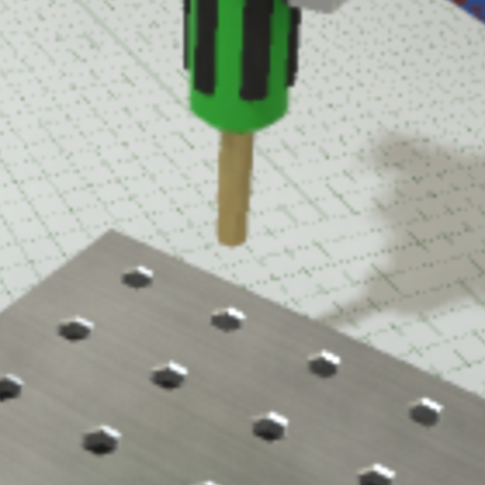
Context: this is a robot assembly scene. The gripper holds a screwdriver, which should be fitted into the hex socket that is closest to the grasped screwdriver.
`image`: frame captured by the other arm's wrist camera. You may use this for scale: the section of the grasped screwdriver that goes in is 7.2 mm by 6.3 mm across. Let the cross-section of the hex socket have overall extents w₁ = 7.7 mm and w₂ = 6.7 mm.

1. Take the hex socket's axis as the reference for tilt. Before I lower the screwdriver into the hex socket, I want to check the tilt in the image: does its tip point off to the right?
Yes

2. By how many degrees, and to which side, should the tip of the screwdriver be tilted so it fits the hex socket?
3° to the left

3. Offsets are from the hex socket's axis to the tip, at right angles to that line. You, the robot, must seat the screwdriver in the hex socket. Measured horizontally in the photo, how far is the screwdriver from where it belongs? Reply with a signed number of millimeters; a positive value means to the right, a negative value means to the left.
-1.5 mm

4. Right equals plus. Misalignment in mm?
-1.5 mm

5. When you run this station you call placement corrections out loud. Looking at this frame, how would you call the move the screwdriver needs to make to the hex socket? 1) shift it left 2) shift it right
2

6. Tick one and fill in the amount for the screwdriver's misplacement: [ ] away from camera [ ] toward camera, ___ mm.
Toward camera, 2.9 mm

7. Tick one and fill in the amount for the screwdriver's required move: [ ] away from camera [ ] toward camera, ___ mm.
Away from camera, 2.9 mm
